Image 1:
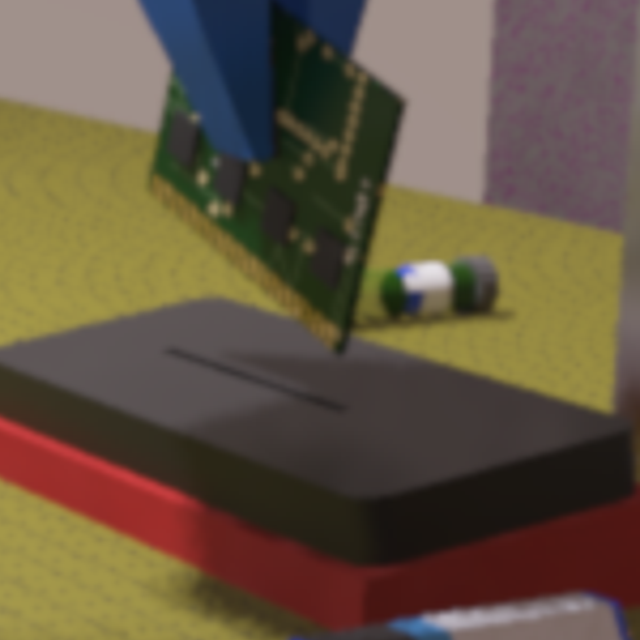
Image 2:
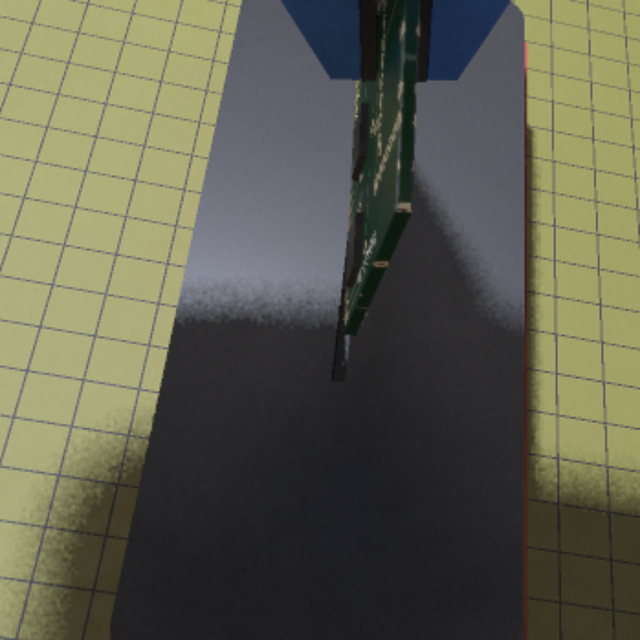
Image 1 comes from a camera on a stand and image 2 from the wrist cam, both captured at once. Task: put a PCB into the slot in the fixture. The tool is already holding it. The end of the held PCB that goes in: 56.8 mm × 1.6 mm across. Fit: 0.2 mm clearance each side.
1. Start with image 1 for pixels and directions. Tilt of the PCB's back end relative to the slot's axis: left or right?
Right
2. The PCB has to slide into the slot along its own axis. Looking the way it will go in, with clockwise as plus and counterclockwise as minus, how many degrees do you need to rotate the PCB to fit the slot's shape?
+3.6°
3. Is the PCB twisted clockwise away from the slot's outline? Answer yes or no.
No
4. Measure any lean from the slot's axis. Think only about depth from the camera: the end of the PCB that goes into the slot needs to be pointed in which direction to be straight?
Toward the camera
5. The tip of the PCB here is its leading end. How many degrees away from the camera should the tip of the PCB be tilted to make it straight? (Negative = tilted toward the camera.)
-14.5°
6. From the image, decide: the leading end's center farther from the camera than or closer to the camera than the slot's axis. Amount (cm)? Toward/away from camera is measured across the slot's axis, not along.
0.01 cm closer
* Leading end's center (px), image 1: [242, 270]
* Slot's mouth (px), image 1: [252, 378]
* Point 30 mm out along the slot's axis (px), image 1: [235, 198]
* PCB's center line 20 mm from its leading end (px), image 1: [266, 158]
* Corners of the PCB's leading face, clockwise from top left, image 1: [148, 193], [156, 192], [342, 352], [333, 354]
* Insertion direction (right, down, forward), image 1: [0.13, 0.93, 0.35]
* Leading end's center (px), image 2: [359, 136]
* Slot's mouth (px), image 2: [355, 226]
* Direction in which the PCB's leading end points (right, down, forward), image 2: [-0.15, 0.19, 0.97]
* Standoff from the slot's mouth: 1.82 cm
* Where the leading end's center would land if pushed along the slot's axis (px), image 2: [354, 226]
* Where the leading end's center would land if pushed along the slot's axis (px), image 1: [252, 378]
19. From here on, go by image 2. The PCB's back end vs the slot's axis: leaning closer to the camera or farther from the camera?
Closer
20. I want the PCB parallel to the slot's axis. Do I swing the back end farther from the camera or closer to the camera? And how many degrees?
20.6° farther
